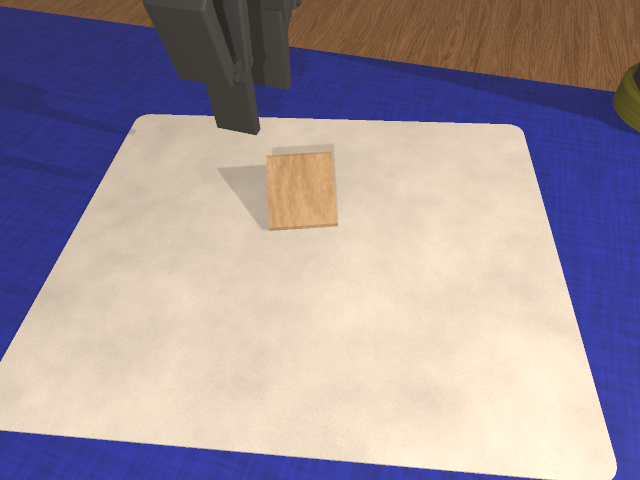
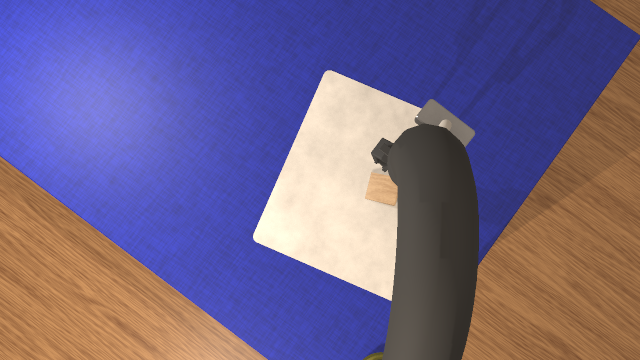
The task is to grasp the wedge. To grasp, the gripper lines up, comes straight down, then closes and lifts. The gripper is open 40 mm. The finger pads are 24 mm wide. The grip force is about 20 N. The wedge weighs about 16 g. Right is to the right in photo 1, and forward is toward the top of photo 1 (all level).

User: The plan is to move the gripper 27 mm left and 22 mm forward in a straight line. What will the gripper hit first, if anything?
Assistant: Nothing
